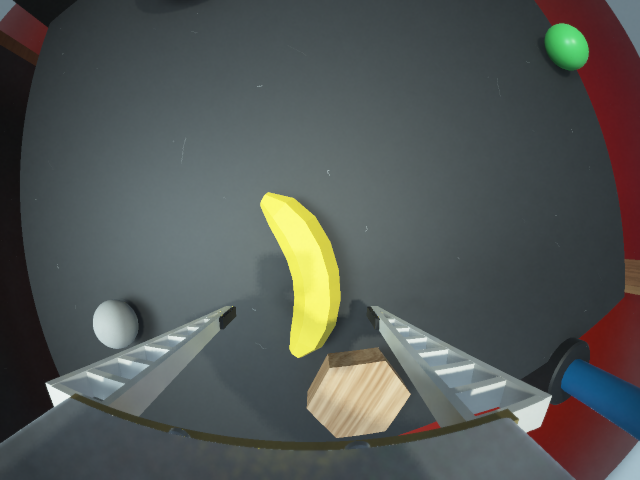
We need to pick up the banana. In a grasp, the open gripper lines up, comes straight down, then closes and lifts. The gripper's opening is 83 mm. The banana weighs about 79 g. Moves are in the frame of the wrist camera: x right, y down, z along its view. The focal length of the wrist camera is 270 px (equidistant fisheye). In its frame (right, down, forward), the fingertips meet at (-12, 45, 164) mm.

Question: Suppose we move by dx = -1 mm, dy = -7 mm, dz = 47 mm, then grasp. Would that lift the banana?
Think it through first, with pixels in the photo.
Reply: Open fingertips: (251, 287) and (355, 287)
Their height above the table: 3 mm
Way in: clear.
The fingers overlap it by 27 mm from their tips.
Width at the pads: 34 mm
Once gripped, the pads press on it head-on.
Weight: about 79 g
Center of mass: (306, 275), 14 mm horizontally from the middle of where it's gripped
The pads can hold that.
Answer: Yes.
